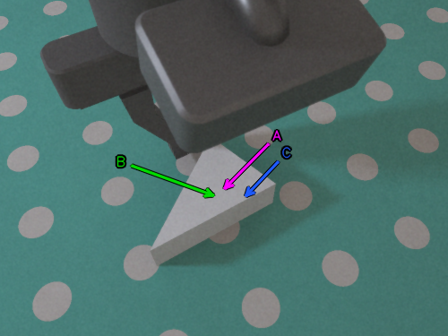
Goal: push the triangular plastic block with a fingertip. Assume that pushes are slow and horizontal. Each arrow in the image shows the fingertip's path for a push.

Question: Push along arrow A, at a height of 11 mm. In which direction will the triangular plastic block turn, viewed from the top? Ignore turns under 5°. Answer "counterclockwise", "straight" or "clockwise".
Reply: straight
